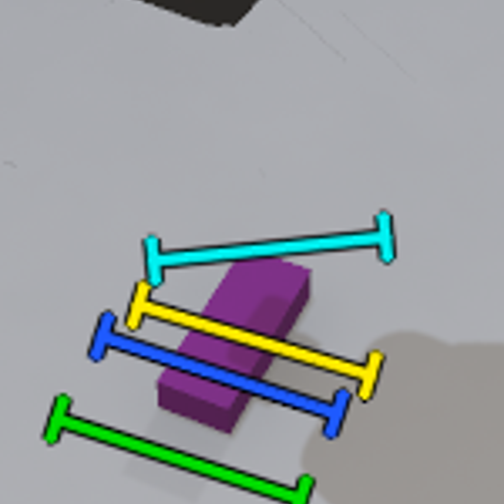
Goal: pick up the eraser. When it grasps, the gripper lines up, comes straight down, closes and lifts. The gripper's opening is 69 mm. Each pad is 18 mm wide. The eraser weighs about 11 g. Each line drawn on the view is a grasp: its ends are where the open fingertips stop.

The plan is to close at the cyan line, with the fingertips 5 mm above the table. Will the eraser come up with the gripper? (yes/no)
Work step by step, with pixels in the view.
Open fingertips: [153, 261] and [385, 237]
Way in: clear.
The fingers overlap it by 7 mm from their tips.
They only catch its edge, so the first finger pushes it aside.
Answer: no
